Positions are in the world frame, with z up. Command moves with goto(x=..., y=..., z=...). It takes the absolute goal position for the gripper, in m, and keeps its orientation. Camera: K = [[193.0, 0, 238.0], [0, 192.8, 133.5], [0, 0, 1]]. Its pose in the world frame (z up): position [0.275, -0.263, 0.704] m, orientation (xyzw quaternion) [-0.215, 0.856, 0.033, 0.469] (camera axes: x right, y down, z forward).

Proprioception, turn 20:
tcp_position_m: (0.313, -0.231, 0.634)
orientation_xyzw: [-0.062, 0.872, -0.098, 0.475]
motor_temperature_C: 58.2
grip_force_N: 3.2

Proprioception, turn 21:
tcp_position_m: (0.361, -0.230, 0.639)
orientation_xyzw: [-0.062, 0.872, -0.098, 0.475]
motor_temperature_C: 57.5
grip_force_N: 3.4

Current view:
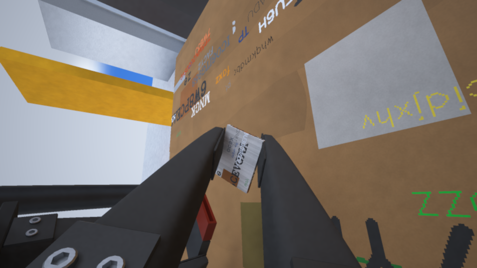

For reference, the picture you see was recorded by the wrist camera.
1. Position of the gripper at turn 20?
(0.313, -0.231, 0.634)
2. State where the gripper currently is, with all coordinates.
(0.361, -0.230, 0.639)
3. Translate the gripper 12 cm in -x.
goto(x=0.241, y=-0.230, z=0.639)
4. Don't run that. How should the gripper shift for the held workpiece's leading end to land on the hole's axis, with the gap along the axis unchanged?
goto(x=0.373, y=-0.230, z=0.642)
